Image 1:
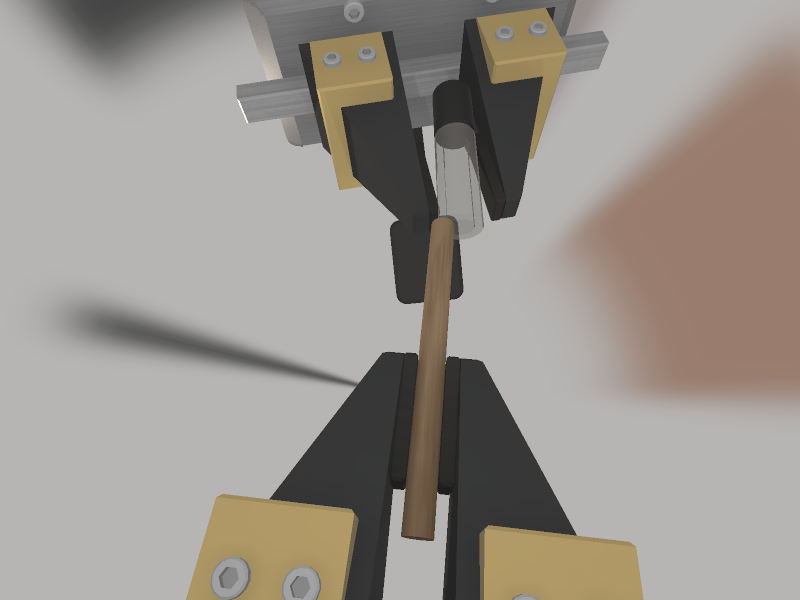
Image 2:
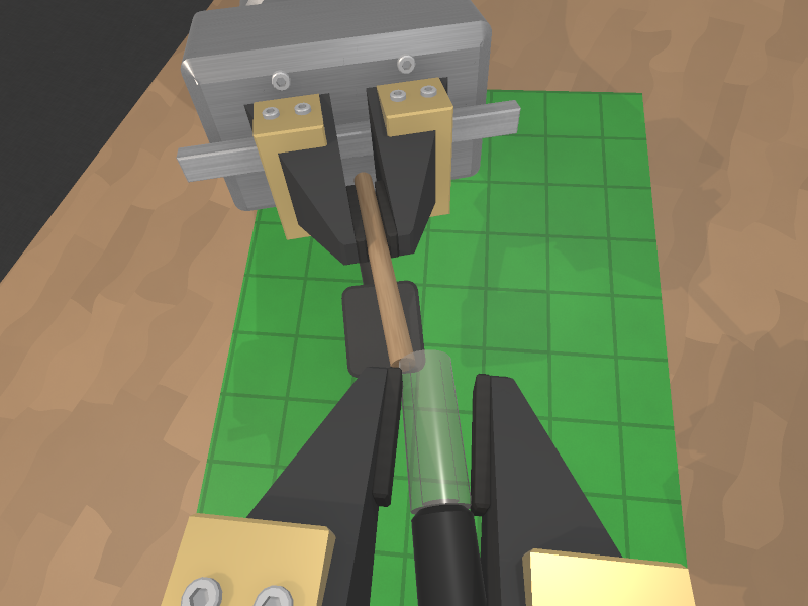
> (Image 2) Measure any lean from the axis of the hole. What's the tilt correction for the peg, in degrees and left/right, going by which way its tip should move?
7° left

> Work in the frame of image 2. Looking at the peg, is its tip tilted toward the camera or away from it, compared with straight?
toward

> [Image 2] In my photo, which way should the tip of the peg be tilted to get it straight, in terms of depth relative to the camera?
Away from the camera

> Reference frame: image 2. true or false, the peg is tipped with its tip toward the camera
true

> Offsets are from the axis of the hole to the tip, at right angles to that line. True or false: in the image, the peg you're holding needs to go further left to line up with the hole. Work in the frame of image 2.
False

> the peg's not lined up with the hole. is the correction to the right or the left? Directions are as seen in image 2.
to the right

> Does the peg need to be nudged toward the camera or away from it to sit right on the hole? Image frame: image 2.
Toward it

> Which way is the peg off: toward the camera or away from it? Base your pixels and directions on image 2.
Away from the camera, 1.9 mm.
